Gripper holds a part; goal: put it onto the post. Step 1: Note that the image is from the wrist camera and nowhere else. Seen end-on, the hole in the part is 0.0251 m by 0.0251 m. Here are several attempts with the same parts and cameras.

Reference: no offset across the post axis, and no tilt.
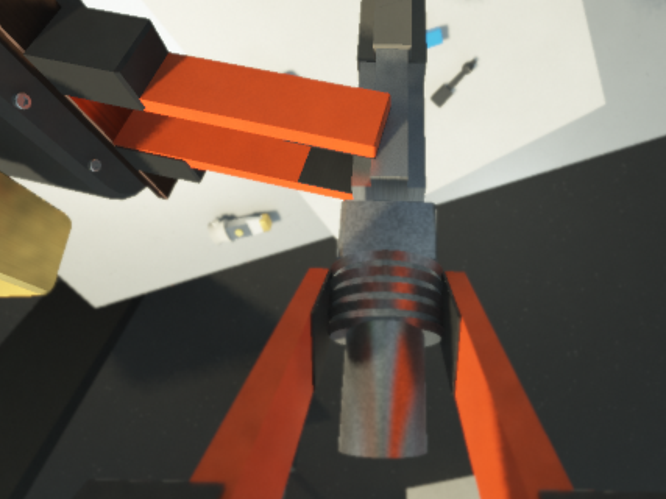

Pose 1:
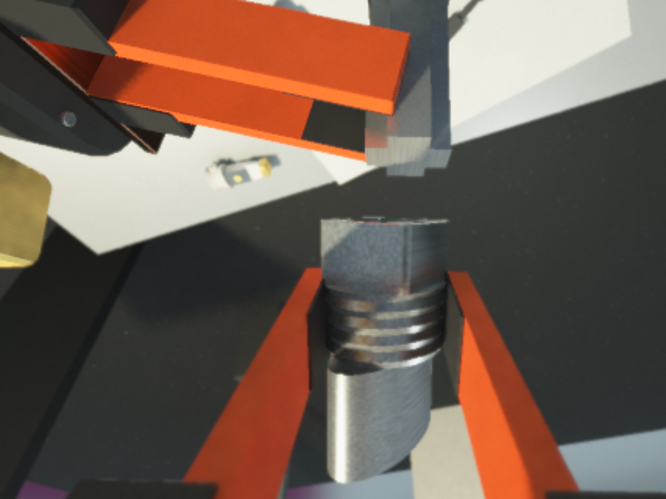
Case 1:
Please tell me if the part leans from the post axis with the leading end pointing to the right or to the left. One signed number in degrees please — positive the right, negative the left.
0
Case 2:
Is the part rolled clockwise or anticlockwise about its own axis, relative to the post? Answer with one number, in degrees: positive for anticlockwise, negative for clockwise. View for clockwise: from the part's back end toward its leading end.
30
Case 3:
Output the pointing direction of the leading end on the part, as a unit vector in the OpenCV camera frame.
[0.01, -1.00, -0.09]

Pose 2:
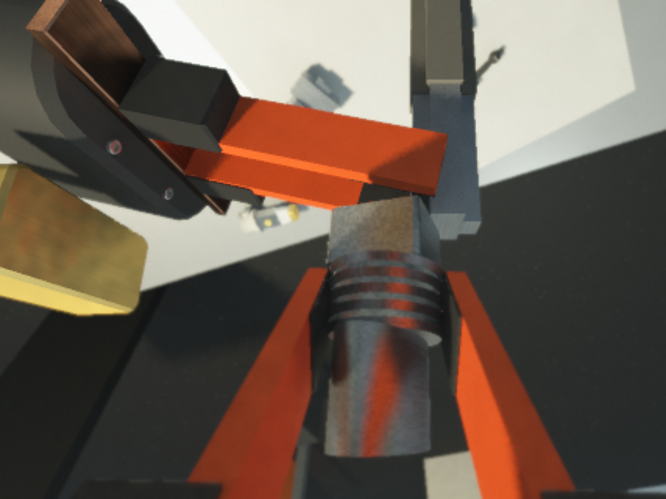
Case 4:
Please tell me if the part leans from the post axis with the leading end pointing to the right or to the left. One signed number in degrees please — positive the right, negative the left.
-1
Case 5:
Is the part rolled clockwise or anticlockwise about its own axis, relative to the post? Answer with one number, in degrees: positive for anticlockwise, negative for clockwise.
18
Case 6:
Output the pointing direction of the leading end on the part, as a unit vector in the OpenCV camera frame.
[0.02, -0.91, 0.41]

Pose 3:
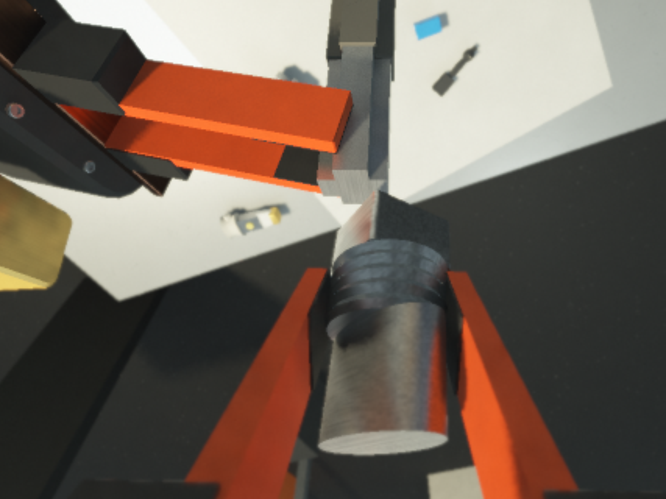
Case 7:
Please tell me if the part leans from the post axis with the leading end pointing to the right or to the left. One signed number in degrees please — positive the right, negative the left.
3
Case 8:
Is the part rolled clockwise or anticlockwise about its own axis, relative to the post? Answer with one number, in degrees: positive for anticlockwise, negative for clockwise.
-33
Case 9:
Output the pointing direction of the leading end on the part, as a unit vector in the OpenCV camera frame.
[0.07, -0.82, 0.57]

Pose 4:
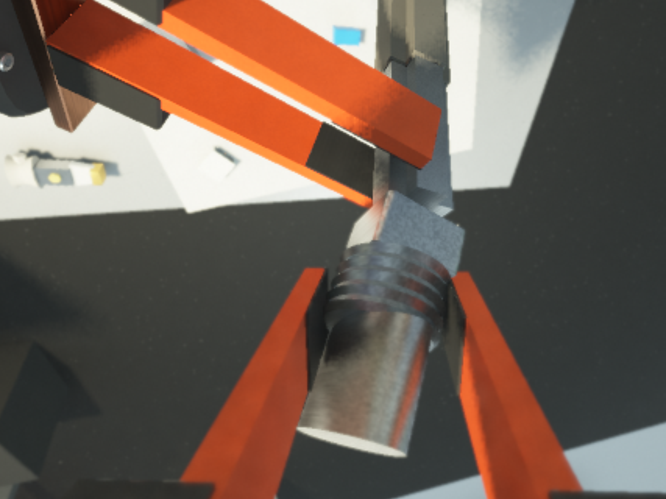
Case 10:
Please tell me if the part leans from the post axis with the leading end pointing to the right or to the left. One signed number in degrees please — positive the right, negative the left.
14
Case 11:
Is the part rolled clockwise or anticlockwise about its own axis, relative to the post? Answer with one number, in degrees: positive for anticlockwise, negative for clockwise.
0
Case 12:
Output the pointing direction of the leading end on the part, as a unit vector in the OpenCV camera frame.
[0.26, -0.83, 0.50]

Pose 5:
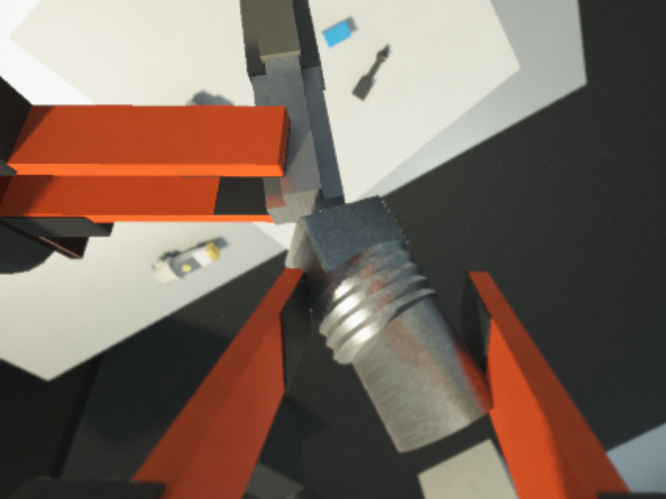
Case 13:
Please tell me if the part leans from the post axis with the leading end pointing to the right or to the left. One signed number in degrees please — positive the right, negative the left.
-18
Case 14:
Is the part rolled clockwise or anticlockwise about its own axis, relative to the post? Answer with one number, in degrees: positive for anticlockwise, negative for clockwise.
-21
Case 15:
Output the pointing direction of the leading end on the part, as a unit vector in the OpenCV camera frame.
[-0.50, -0.80, 0.32]

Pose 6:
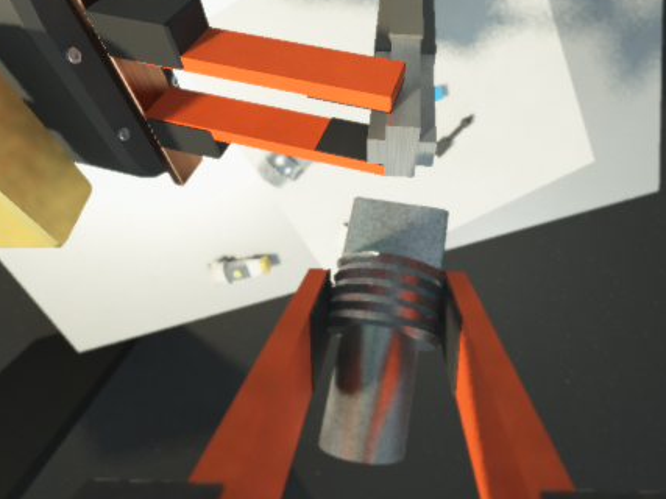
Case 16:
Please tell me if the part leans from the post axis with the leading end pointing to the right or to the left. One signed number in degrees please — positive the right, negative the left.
7
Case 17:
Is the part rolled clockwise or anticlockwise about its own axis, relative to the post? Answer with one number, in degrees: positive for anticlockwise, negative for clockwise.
1
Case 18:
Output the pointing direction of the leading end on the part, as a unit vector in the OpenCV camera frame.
[0.16, -0.92, 0.35]

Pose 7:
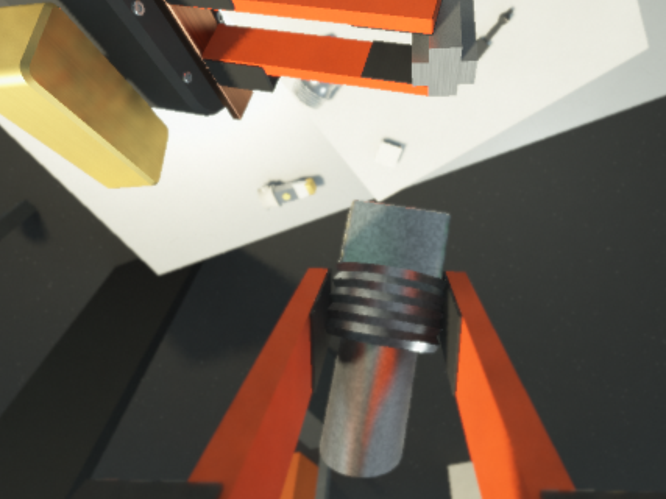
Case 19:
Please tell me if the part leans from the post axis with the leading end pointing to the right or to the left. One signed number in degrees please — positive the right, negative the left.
9
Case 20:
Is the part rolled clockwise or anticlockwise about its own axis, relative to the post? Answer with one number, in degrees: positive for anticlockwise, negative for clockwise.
-3
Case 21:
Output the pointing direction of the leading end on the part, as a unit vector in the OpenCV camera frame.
[0.17, -0.96, 0.21]
